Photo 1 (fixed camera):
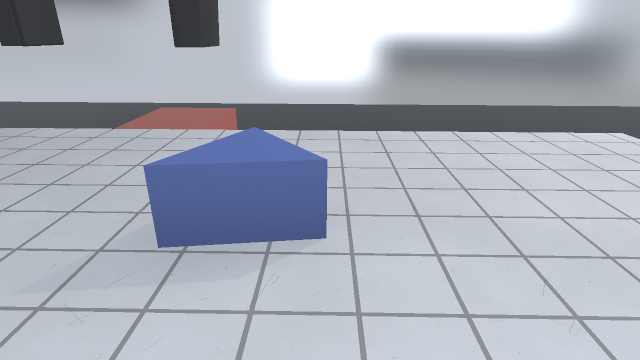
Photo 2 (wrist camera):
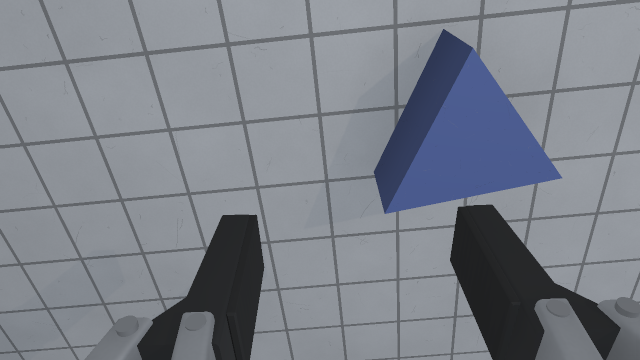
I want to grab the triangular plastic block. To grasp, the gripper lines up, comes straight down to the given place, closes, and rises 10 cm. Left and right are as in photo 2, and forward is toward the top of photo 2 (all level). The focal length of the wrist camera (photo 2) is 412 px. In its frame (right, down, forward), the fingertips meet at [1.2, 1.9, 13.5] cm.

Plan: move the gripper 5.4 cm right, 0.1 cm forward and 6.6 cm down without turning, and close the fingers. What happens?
A finger hits the triangular plastic block on the way in.

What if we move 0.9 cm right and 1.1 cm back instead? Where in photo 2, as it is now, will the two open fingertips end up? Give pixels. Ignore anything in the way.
[289, 266] and [474, 259]
